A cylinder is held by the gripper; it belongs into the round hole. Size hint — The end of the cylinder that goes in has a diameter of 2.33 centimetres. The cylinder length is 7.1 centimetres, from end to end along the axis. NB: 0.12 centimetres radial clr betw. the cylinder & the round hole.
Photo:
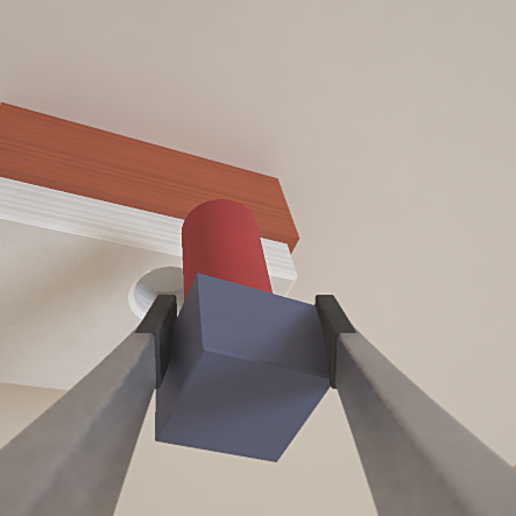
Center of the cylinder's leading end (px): (219, 233)
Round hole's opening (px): (169, 297)
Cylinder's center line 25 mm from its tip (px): (226, 282)
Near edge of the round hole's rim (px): (164, 271)
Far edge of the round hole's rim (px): (173, 321)
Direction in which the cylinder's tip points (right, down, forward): [-0.11, -0.63, 0.77]
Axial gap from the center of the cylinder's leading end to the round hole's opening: 17.4 mm
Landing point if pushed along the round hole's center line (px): (213, 200)
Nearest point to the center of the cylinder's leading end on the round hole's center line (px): (172, 331)
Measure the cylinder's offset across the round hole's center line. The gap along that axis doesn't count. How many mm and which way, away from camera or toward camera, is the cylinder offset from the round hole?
39.4 mm toward the camera.
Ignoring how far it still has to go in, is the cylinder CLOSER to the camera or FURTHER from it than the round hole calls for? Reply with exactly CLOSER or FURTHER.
CLOSER
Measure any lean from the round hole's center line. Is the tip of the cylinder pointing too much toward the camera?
No
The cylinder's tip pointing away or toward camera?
away
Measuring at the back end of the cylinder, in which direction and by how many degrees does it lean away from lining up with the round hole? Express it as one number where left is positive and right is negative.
+3°
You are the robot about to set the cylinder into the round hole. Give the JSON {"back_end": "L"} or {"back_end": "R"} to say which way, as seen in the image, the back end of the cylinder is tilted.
{"back_end": "L"}
